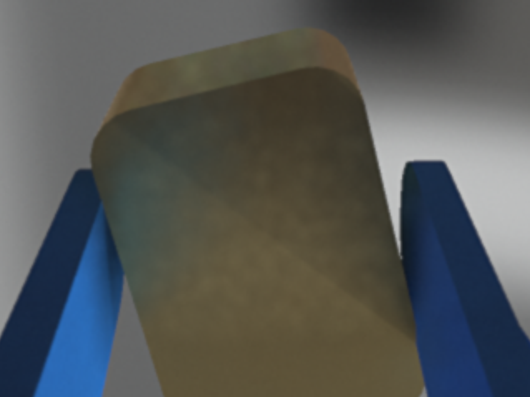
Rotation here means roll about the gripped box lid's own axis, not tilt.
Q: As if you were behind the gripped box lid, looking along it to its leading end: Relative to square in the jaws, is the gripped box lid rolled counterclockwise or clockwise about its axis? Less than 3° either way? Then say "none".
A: counterclockwise
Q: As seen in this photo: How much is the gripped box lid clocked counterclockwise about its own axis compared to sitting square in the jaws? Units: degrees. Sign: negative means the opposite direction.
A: 13.5
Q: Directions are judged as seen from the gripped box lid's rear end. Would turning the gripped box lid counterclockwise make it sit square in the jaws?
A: no
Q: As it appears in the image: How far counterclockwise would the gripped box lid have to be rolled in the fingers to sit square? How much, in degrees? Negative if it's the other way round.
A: -13.5
